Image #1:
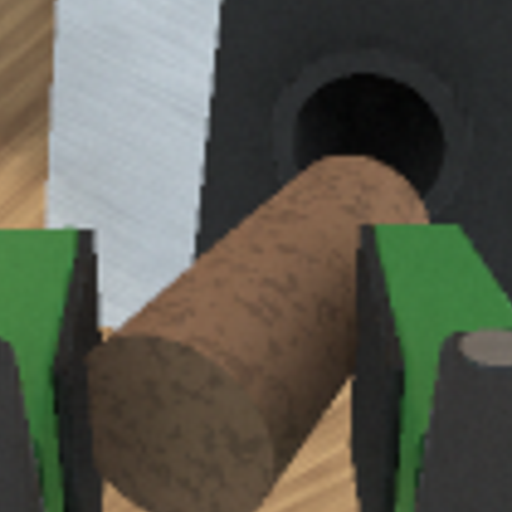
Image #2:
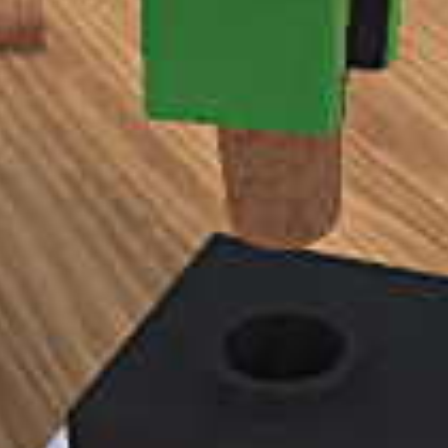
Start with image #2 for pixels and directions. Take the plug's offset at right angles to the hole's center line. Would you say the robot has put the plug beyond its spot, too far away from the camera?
Yes
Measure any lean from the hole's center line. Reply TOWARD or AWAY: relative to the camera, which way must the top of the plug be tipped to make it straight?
AWAY
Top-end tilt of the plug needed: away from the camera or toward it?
The top end needs tilting 15° away from the camera.
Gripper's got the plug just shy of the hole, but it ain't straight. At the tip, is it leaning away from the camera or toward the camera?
Away
